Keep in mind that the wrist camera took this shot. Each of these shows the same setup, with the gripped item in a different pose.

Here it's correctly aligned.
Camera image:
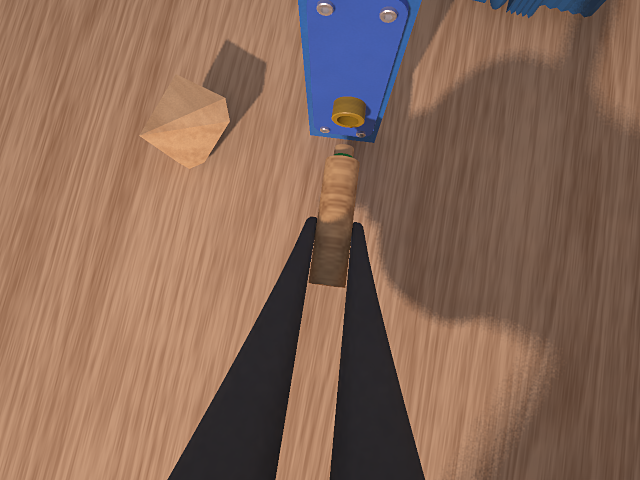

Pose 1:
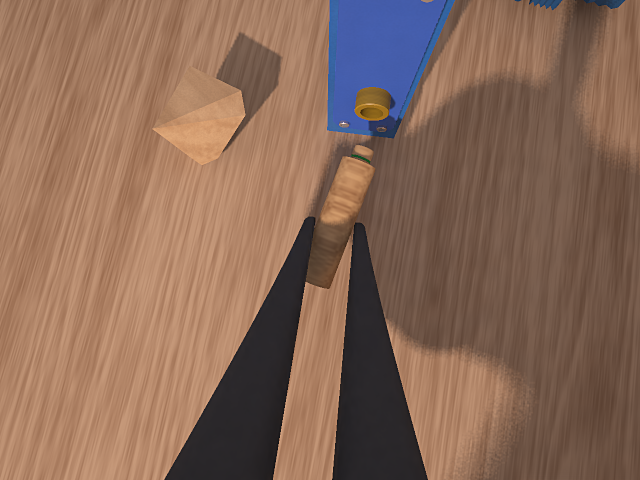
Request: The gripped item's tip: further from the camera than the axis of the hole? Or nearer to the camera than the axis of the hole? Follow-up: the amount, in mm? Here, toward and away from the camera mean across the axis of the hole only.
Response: Further, 1.7 mm
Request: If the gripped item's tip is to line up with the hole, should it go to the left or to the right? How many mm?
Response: Right, 1.1 mm
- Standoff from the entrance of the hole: 14.3 mm

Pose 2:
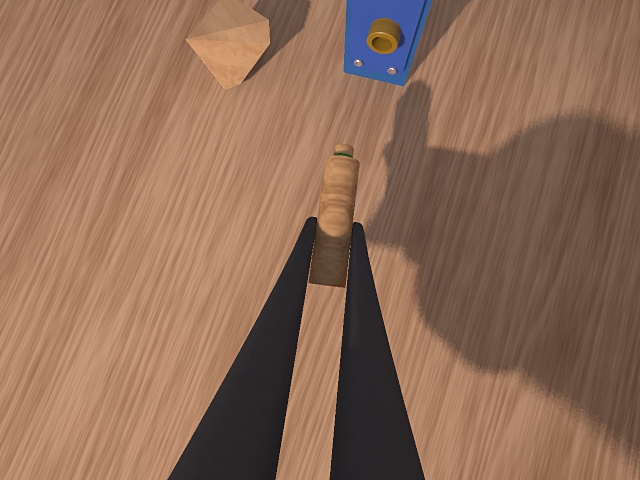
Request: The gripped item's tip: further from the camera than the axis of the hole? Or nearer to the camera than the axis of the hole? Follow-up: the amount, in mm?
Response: Nearer, 2.3 mm
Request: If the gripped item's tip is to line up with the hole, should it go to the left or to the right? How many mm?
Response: Right, 3.5 mm
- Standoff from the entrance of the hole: 50.9 mm

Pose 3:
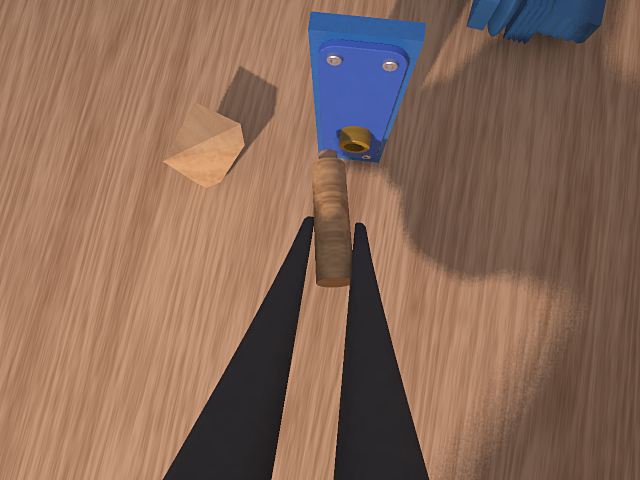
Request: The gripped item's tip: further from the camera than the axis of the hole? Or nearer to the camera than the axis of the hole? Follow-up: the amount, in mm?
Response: Nearer, 7.7 mm
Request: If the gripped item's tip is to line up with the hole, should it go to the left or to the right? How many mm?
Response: Right, 11.1 mm
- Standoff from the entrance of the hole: 7.4 mm

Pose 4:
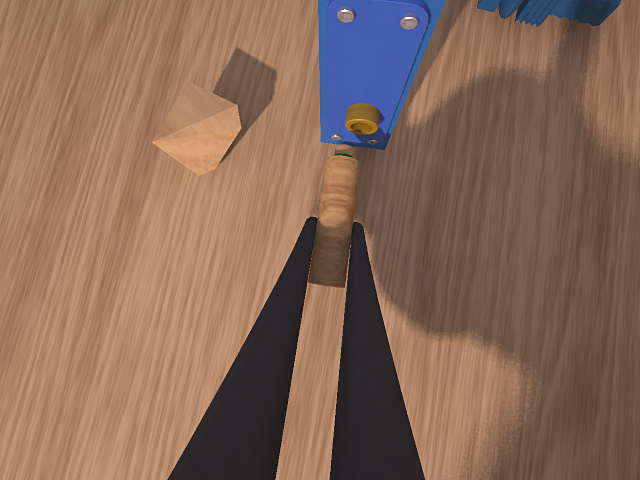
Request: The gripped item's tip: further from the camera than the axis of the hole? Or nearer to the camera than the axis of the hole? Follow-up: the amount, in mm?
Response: Further, 0.4 mm
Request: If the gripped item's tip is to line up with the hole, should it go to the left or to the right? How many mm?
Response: Right, 5.7 mm
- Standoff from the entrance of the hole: 9.4 mm

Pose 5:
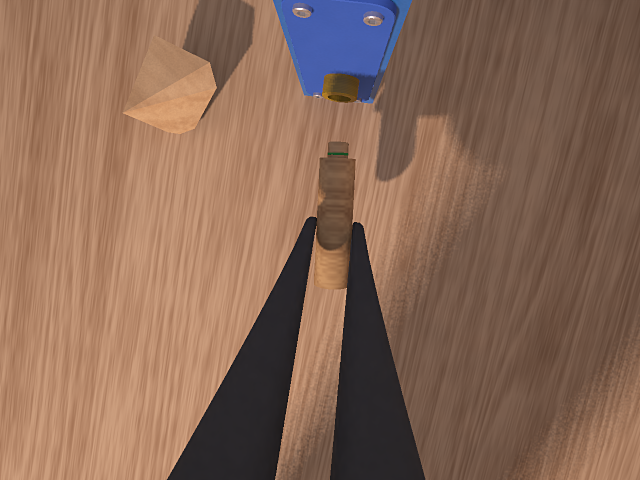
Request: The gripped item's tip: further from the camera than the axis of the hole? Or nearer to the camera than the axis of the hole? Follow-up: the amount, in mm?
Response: Nearer, 2.3 mm
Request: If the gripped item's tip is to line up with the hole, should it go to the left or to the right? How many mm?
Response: Left, 2.0 mm
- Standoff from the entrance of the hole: 17.0 mm

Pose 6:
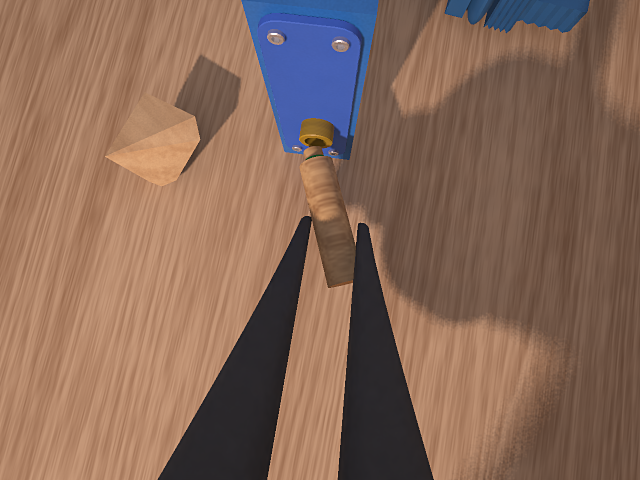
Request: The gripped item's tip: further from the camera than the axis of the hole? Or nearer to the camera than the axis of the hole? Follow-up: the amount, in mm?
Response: Further, 3.7 mm
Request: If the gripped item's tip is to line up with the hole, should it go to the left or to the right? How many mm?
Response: Right, 0.8 mm
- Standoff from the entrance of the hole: 2.1 mm

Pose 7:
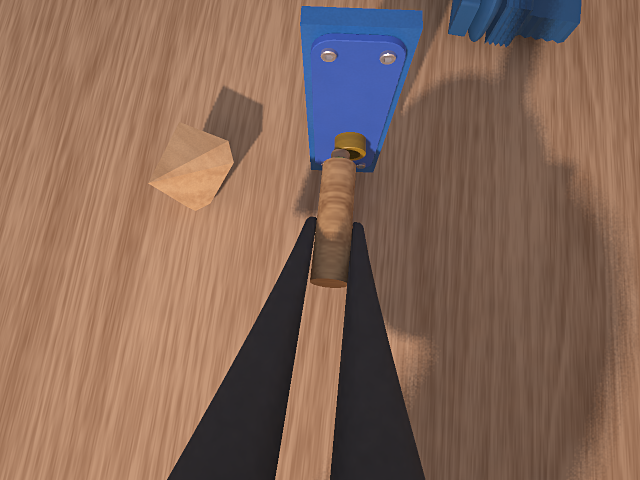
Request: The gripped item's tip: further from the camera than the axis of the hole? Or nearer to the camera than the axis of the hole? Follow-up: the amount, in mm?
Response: Nearer, 2.2 mm
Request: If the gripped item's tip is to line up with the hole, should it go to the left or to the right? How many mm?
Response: Right, 4.0 mm
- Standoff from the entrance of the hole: 0.7 mm
